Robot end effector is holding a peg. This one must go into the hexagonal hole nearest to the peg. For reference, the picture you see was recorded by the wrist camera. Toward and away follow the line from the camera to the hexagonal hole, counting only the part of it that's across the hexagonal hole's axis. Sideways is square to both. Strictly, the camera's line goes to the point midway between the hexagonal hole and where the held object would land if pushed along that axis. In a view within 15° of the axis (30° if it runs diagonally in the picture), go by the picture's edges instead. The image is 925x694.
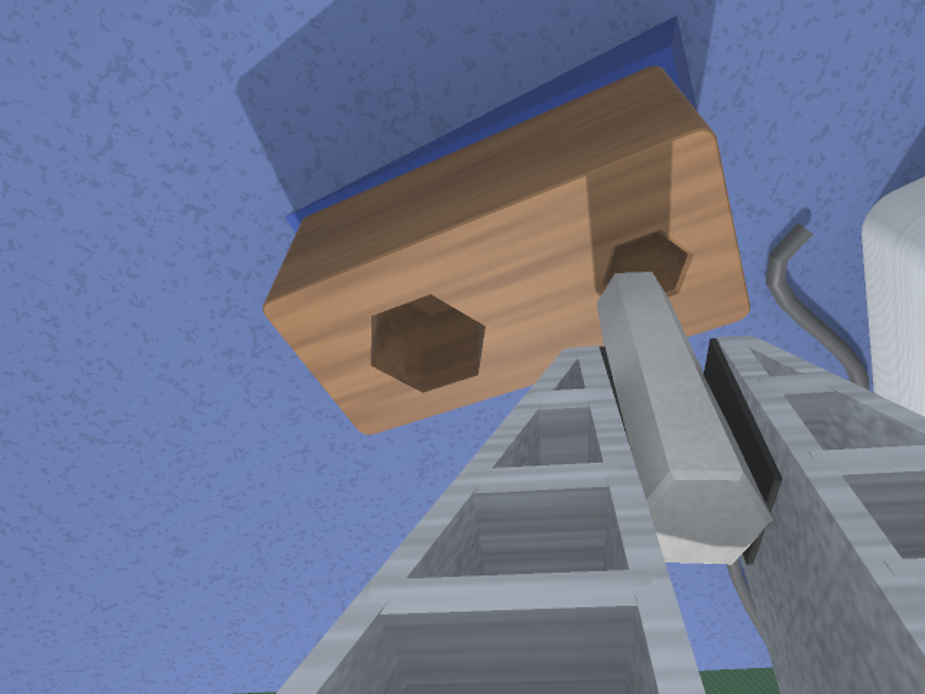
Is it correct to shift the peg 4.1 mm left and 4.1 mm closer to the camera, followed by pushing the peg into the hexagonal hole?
Not yet. That move goes the wrong way. Tilt the peg's tail end 16° farther from the camera, pivoting on its leading end. Roll it 18° counterclockwise, as seen from its tail end. Move the peg 4.1 mm right and 4.1 mm closer to the camera. Then push it straight in.
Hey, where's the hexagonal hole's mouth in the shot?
(646, 270)
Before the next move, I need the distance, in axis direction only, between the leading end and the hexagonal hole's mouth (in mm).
1.7 mm
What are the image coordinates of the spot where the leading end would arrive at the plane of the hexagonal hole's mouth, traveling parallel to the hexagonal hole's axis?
(630, 295)
